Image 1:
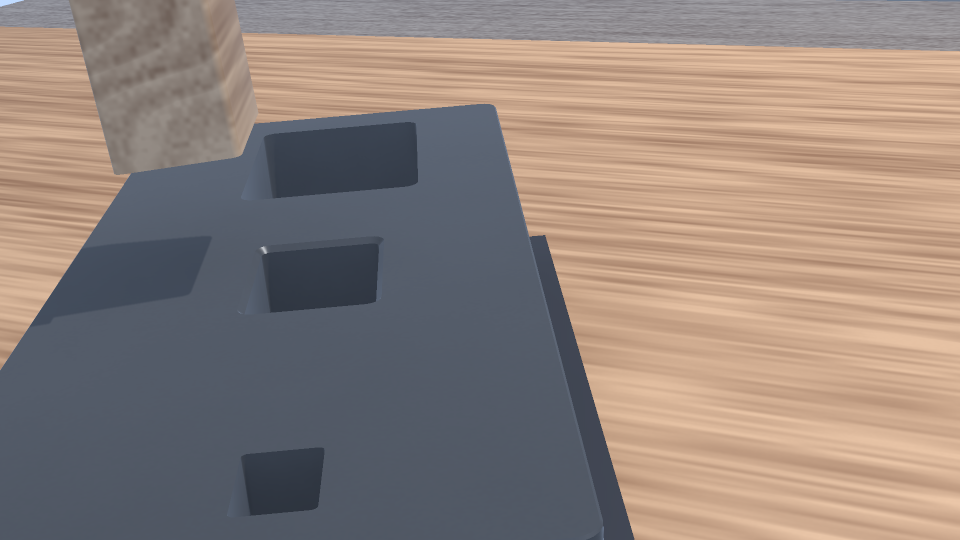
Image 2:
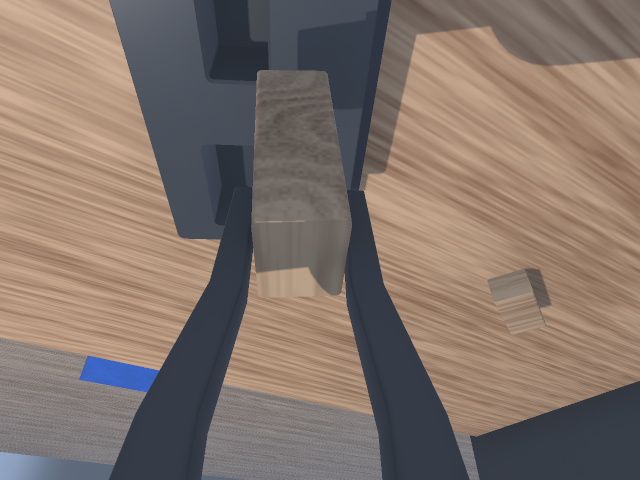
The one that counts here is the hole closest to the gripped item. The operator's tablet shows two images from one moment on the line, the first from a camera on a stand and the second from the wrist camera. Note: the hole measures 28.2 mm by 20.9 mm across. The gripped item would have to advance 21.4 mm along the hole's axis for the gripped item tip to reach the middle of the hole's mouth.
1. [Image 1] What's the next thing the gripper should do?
Tilt the gripped item's back end 3.5 degrees right, pivoting on its tip. Move the gripped item 17.1 mm right and 14.2 mm toward the camera. Then slide it straight in.
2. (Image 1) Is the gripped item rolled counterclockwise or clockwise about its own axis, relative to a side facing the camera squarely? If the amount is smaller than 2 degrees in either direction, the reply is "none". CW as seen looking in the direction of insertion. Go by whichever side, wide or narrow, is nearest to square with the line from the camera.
Clockwise
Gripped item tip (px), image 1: (190, 141)
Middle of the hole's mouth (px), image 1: (314, 272)
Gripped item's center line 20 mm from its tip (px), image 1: (162, 24)
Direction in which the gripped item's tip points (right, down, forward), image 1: [0.14, 0.91, 0.38]
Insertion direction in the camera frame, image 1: [0.07, 0.92, 0.38]
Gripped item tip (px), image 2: (292, 112)
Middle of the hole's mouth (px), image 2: (235, 41)
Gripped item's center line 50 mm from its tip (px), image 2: (299, 231)
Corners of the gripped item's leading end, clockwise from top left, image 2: (256, 69), (328, 70), (322, 148), (261, 148)
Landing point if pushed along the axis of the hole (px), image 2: (294, 76)
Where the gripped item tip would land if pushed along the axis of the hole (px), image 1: (210, 258)
